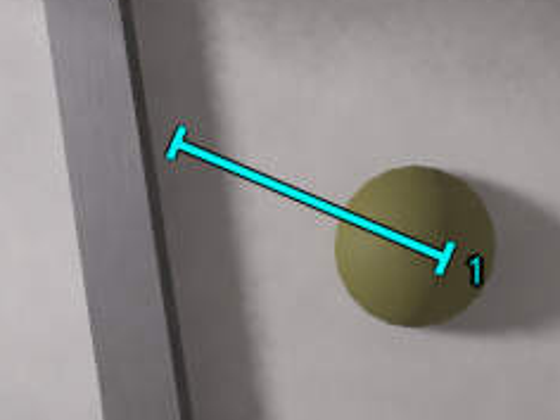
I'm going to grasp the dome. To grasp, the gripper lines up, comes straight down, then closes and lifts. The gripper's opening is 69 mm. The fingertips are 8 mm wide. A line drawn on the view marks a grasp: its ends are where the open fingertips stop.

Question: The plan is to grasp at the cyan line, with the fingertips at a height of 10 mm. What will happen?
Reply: A finger hits the dome on the way in.
